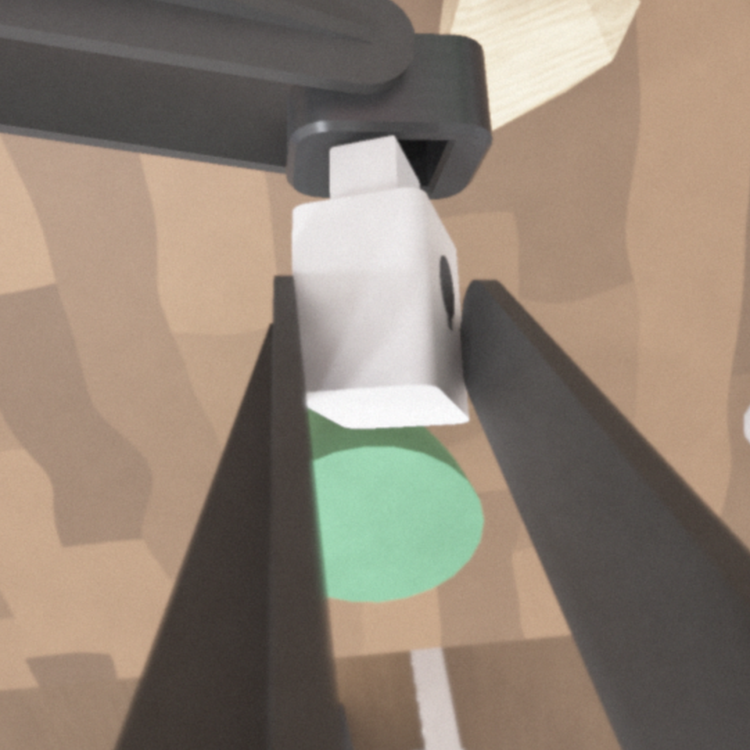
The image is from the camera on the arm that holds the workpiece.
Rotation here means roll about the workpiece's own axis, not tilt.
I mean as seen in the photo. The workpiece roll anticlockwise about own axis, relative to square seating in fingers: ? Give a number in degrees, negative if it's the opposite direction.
24

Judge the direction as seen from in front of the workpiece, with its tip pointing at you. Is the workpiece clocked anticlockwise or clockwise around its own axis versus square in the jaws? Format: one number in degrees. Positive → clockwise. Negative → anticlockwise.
24

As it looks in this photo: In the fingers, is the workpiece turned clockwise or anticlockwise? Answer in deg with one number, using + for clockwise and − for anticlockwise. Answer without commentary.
-24
